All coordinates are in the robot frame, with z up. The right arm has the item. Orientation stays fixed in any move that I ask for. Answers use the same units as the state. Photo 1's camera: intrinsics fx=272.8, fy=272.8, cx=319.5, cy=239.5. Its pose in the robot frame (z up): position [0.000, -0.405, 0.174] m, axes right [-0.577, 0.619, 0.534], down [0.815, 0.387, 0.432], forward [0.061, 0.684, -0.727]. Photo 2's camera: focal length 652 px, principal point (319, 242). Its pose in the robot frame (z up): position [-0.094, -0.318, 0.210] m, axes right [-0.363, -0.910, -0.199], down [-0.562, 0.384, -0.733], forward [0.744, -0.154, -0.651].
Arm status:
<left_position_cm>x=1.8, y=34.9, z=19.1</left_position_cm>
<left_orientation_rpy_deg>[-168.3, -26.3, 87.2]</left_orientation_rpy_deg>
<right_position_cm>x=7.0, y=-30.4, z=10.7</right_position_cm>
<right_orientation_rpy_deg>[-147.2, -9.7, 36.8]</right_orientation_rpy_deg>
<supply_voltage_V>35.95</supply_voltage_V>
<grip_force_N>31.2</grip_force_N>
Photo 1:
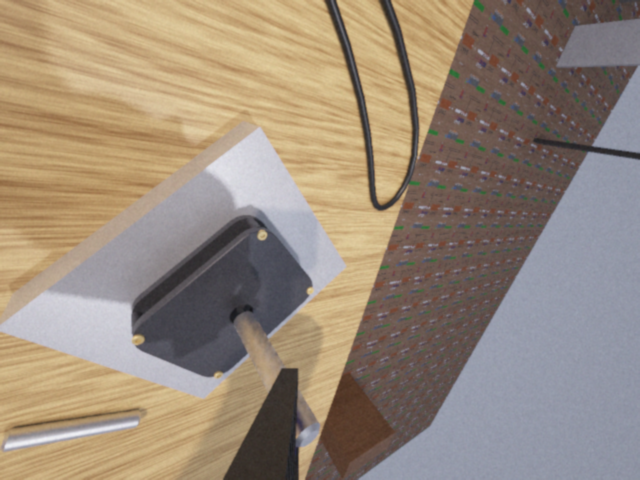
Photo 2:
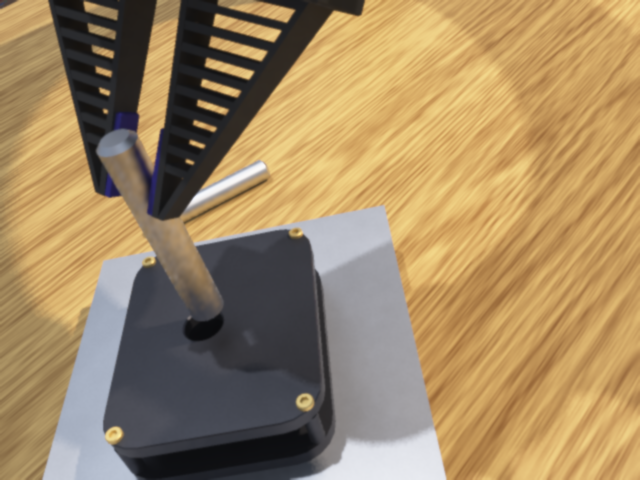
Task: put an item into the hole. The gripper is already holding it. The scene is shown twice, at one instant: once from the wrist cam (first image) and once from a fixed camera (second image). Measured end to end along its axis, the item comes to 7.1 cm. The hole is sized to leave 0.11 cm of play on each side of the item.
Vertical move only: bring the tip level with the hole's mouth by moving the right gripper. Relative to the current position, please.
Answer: x=0.0, y=0.0, z=-0.7
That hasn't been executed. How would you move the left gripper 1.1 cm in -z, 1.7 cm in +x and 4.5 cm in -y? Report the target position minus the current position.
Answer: x=1.7, y=-4.5, z=-1.1
